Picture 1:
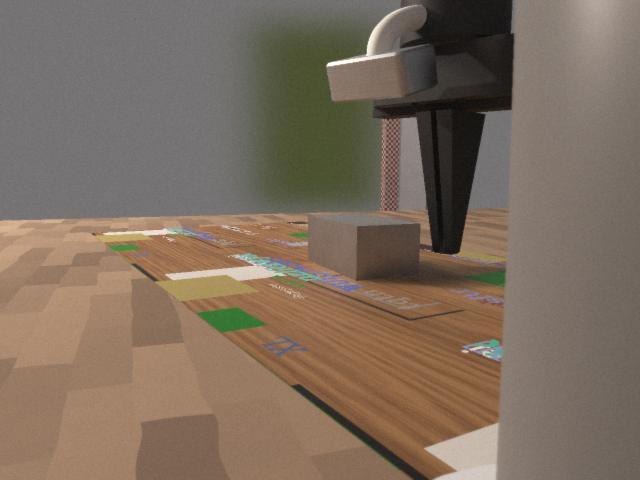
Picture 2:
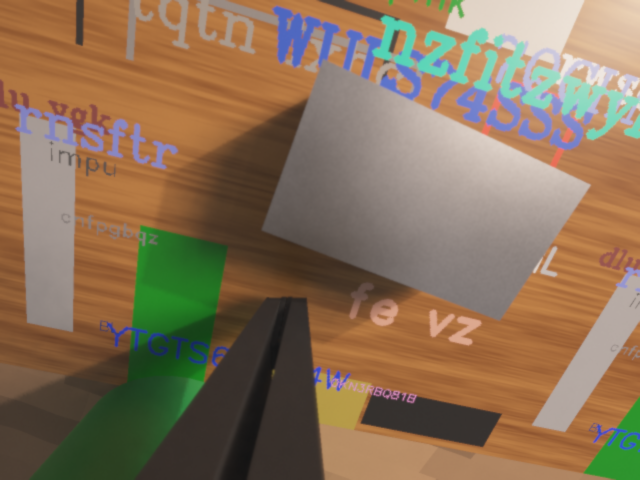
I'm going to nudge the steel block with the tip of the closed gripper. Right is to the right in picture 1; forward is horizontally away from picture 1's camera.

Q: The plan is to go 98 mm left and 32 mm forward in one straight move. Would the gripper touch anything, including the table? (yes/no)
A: yes
